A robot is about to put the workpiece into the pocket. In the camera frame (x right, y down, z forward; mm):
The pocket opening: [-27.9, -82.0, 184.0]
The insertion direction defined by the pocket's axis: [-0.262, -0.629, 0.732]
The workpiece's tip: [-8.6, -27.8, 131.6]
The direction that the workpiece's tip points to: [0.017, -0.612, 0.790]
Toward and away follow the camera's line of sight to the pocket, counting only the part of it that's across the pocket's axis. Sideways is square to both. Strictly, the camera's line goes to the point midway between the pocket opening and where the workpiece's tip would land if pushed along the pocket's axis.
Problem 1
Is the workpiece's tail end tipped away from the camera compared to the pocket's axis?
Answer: No
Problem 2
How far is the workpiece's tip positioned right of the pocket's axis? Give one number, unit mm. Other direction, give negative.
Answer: -3
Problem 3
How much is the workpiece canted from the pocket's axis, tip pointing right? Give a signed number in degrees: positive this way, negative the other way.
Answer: 14
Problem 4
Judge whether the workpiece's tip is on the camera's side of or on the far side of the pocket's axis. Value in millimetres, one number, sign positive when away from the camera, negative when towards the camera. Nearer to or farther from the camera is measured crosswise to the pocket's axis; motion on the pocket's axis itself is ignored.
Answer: 6
